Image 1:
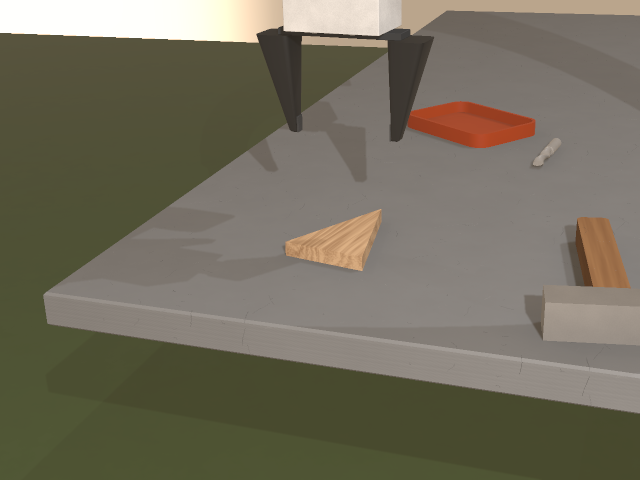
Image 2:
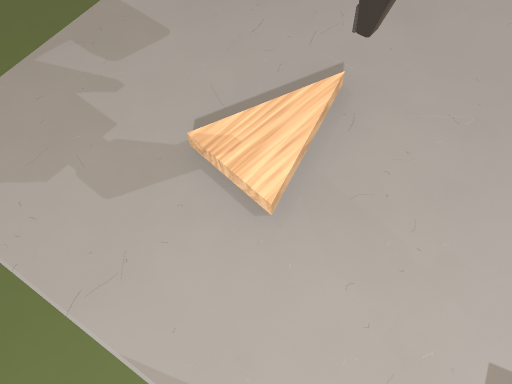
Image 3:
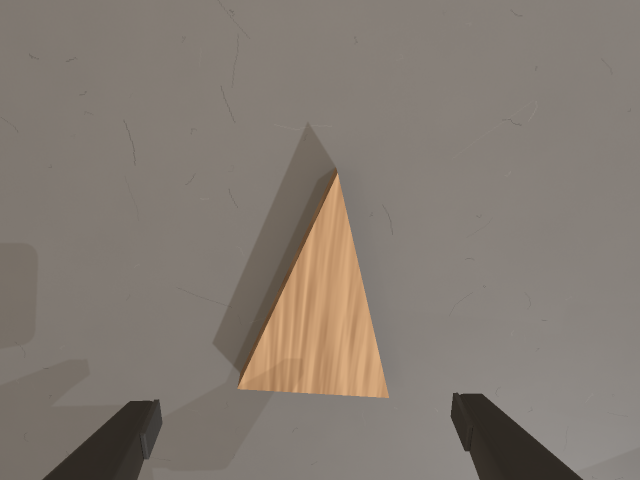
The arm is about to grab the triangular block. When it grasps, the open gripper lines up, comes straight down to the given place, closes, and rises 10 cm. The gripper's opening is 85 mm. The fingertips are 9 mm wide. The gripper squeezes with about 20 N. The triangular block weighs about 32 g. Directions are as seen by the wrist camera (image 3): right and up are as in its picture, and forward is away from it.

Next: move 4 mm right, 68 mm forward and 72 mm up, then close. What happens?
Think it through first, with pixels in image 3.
Open fingertips: [221, 188] and [419, 186]
Their height above the table: 7 mm
Way in: clear.
The fingers overlap it by 5 mm from their tips.
Width at the pads: 6 mm
Once gripped, the pads press on it about 20° from head-on.
Weight: about 32 g
Center of mass: [320, 321], 66 mm horizontally from the middle of where it's gripped
The pads can hold that.
Answer: It's held firmly, and lifts cleanly.

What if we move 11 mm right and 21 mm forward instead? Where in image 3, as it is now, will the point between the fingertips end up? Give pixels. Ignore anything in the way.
[342, 386]

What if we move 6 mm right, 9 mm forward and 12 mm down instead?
[326, 436]

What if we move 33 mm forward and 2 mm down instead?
[309, 381]
